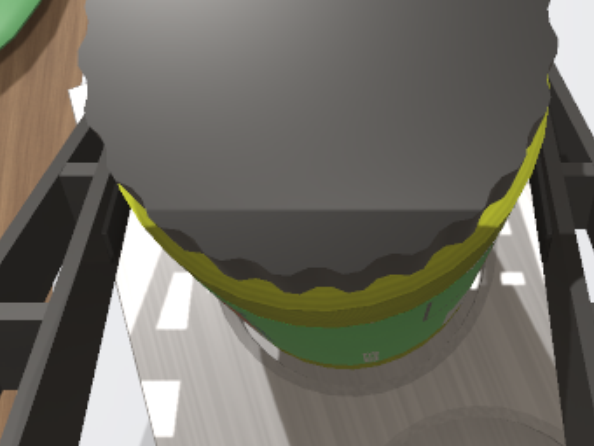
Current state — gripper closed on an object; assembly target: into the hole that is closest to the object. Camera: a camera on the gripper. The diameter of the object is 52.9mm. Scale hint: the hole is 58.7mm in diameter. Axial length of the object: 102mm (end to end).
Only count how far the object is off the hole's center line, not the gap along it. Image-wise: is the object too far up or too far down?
Too far down

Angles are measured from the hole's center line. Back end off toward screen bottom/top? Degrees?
Toward screen top, 2°

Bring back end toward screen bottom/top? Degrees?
Toward screen bottom, 2°

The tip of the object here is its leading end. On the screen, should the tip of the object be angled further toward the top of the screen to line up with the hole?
Yes
